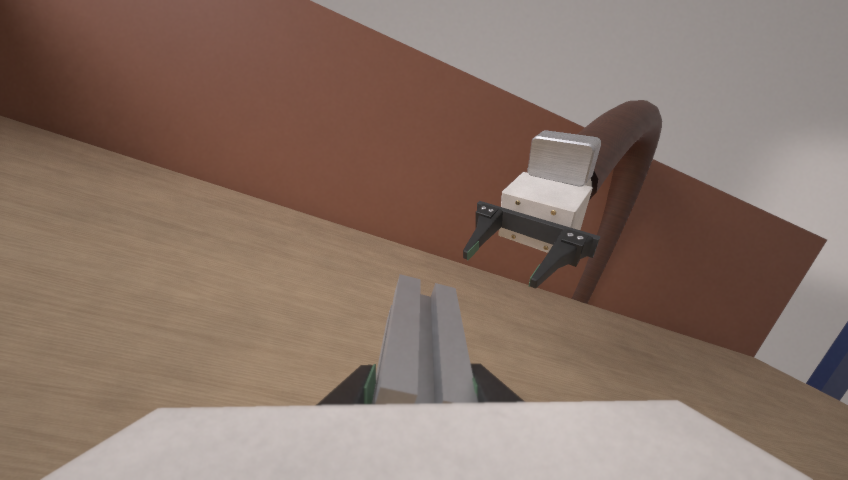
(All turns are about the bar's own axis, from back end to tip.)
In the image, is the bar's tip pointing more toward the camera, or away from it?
Away

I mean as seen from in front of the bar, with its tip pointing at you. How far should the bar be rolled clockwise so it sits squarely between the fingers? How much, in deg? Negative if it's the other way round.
+16

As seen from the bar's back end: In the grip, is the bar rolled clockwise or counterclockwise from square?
Clockwise
